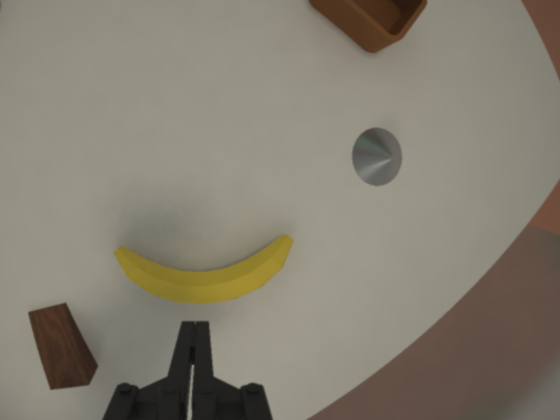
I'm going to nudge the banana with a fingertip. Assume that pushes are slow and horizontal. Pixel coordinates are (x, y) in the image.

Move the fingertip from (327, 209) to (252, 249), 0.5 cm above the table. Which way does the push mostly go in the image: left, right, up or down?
left

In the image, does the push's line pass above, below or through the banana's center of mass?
Through it

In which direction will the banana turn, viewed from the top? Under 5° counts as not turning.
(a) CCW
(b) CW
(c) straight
c
